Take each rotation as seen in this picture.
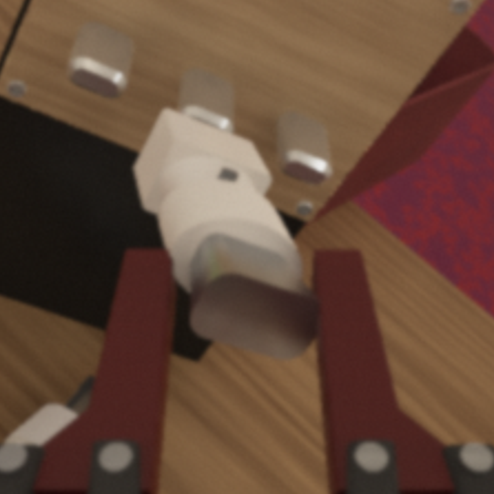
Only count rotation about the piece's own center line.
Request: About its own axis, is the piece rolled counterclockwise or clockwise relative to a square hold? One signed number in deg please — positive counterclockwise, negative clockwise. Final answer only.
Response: -28
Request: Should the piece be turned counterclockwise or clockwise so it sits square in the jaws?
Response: Counterclockwise
